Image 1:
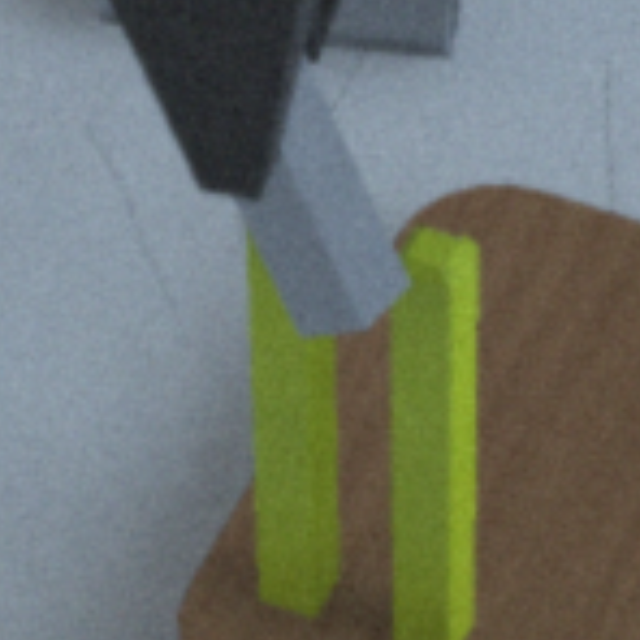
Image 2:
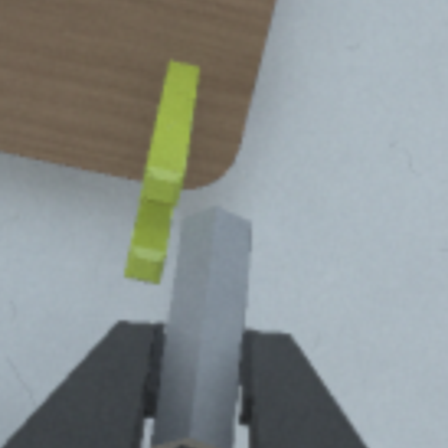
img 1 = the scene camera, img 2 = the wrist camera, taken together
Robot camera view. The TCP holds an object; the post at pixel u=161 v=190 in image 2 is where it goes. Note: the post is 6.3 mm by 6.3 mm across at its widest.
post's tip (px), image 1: [434, 248]
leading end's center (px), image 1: [347, 294]
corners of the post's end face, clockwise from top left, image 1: [419, 221], [471, 237], [449, 275], [396, 258]
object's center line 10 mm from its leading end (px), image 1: [309, 212]
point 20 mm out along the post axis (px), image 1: [434, 94]
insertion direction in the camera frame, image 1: [0.01, 0.78, 0.62]
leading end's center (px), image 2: [217, 232]
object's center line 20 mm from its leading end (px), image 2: [206, 330]
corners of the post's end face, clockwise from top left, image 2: [148, 172], [180, 179], [173, 208], [142, 201]
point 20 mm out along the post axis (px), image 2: [150, 247]
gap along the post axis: 2.3 mm
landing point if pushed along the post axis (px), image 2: [217, 225]
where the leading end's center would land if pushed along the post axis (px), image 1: [347, 311]

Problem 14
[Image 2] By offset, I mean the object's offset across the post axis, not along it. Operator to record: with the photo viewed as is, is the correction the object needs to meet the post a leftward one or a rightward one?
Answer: Leftward

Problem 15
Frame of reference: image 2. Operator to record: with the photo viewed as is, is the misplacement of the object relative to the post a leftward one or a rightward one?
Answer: Rightward

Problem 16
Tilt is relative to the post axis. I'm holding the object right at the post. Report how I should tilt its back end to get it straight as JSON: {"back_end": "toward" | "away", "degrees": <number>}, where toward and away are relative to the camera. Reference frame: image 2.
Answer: {"back_end": "toward", "degrees": 21}

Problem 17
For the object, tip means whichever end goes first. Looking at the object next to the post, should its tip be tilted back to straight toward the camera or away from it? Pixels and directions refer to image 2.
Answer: Its tip should be tilted back away from the camera.

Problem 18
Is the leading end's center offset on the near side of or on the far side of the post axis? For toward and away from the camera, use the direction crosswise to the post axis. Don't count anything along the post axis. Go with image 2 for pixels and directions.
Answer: far side

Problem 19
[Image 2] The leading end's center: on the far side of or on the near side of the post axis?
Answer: far side

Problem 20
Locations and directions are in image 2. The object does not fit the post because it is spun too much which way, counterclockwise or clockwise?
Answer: clockwise

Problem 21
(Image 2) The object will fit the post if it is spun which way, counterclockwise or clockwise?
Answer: counterclockwise

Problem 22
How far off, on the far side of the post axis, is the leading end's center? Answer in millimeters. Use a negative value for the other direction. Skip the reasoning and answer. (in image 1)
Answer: -7.7

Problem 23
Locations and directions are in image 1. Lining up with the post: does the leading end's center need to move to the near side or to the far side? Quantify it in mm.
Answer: 7.7 mm to the far side
